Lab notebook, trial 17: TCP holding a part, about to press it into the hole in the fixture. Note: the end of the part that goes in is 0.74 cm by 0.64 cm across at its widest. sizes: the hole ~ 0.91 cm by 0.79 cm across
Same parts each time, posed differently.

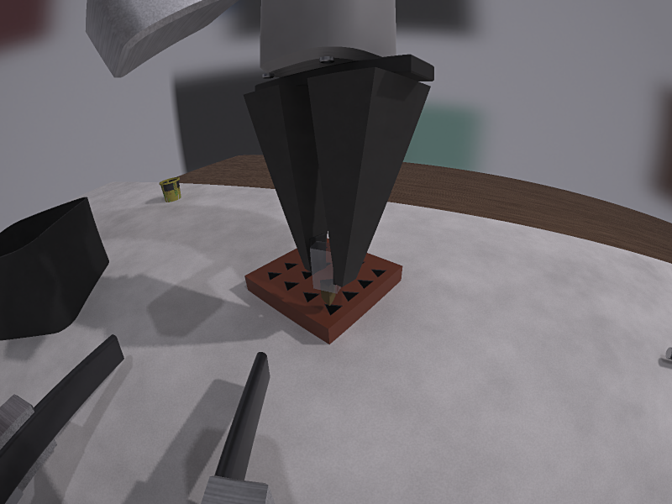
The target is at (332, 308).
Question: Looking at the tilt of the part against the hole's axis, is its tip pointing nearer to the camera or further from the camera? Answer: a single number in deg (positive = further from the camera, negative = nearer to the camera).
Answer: 0

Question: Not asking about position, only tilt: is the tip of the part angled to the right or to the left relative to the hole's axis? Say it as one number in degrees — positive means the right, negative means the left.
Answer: 0

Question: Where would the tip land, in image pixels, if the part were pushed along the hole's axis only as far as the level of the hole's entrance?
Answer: (329, 309)

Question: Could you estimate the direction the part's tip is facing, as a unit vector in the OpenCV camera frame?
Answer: [0.03, 0.87, 0.49]

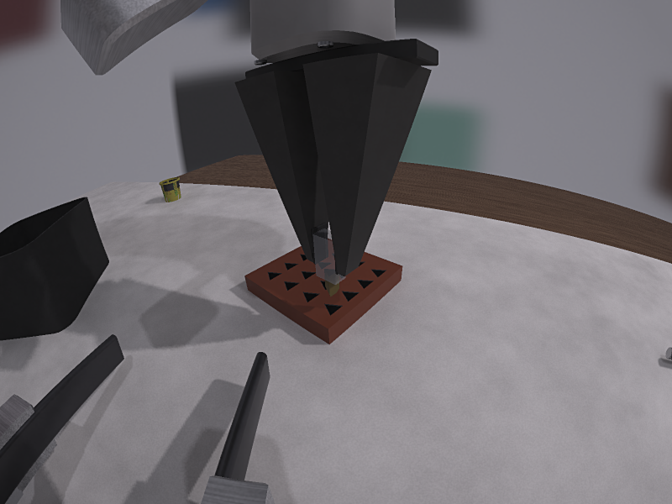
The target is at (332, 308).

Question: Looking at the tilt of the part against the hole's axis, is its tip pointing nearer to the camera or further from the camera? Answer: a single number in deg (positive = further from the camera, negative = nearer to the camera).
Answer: 0

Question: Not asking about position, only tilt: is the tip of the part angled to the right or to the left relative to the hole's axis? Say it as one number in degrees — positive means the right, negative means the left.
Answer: 0

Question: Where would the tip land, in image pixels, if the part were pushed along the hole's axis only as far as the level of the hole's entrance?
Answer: (332, 308)

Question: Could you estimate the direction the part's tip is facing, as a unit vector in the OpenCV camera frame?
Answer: [0.03, 0.87, 0.49]

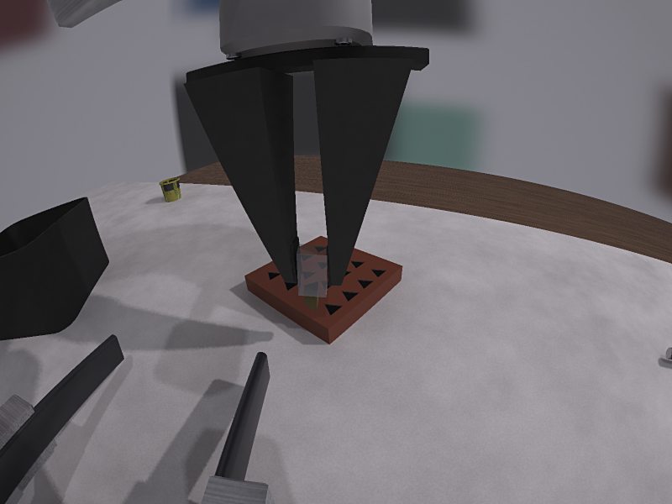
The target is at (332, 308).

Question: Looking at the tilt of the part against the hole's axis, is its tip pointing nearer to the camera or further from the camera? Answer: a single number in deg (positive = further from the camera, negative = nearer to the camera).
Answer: 4

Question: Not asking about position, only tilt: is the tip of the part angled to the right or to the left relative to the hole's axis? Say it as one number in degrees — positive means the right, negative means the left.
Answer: -4

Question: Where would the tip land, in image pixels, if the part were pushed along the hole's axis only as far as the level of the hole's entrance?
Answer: (314, 321)

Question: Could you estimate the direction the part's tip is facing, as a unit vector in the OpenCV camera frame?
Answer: [-0.04, 0.84, 0.54]

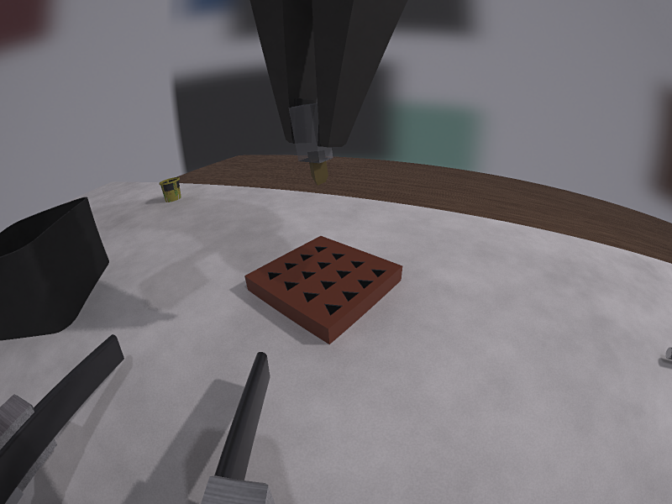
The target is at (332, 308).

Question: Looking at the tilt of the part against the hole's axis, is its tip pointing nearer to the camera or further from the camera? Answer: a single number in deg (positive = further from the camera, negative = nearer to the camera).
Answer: 3

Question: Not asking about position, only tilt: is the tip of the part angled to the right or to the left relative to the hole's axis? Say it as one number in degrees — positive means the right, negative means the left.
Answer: 6

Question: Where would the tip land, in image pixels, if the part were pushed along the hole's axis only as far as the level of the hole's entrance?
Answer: (326, 307)

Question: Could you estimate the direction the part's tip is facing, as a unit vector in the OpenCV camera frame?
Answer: [0.13, 0.83, 0.54]

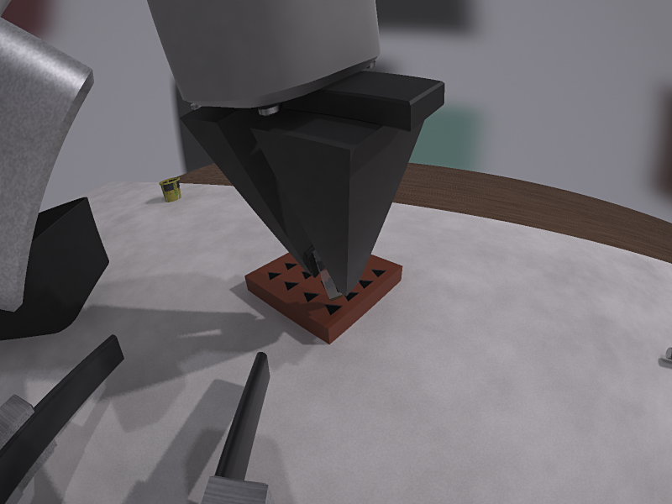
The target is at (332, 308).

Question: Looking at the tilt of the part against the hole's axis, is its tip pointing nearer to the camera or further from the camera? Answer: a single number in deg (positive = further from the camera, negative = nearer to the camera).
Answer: 20

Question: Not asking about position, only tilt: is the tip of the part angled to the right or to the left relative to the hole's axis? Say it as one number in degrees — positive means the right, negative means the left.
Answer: 7

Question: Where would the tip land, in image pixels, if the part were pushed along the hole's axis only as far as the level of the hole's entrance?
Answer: (336, 305)

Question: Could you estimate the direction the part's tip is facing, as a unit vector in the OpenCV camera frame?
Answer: [0.14, 0.64, 0.76]

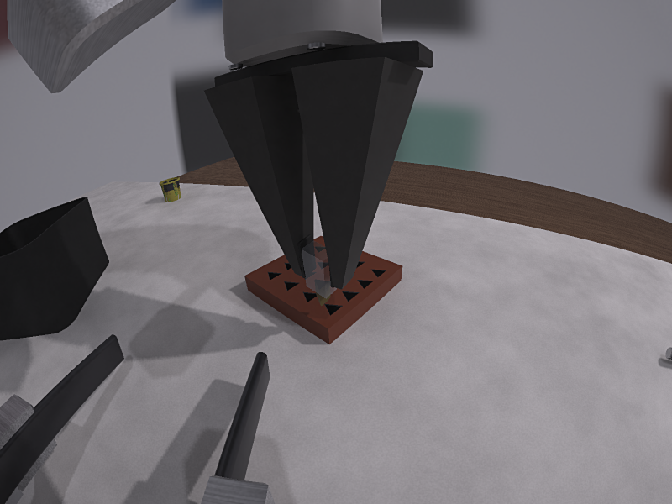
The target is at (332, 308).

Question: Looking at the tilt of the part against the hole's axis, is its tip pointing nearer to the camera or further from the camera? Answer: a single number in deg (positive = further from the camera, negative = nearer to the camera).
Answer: 10

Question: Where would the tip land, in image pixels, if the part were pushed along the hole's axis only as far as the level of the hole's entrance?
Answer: (323, 314)

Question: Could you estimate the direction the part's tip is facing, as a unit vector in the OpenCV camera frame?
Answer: [0.02, 0.77, 0.63]

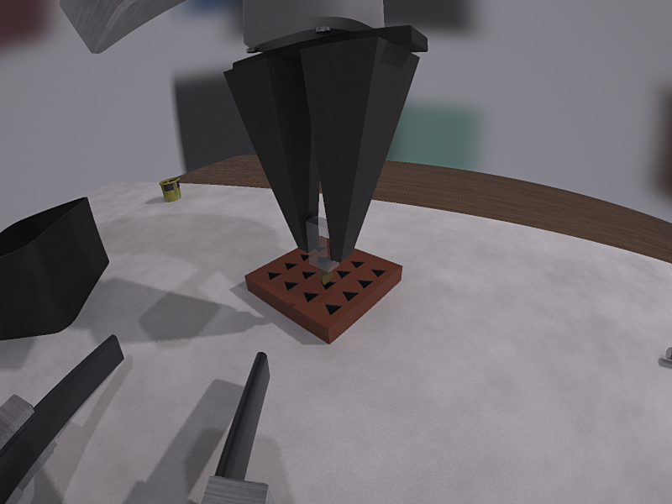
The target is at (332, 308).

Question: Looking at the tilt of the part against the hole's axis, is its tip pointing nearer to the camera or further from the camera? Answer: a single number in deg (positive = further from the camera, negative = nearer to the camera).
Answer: 1

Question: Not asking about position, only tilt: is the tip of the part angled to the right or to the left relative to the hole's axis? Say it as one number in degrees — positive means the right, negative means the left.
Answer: 0

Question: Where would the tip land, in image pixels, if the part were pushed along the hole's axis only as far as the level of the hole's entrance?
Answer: (326, 305)

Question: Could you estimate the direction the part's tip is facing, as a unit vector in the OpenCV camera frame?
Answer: [0.02, 0.86, 0.50]

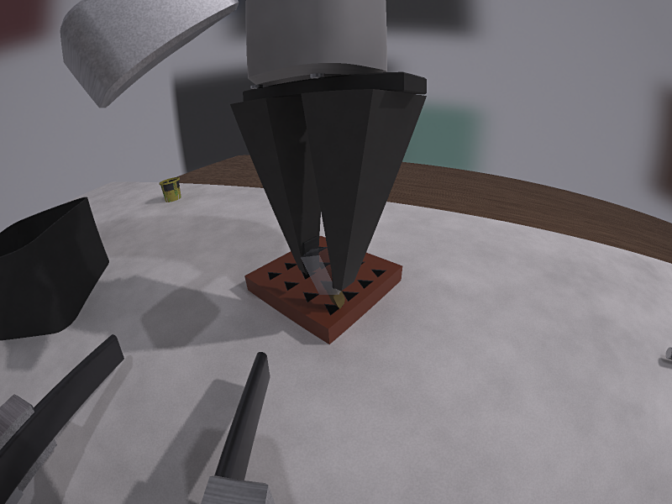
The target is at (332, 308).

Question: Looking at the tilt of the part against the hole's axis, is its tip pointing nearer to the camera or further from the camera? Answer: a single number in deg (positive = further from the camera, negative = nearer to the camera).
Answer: -8

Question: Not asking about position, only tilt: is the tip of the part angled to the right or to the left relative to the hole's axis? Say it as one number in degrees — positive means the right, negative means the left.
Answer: 21

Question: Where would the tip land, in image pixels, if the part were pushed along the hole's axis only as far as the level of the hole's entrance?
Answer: (340, 307)

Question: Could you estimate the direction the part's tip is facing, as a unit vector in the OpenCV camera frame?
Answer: [0.38, 0.86, 0.35]
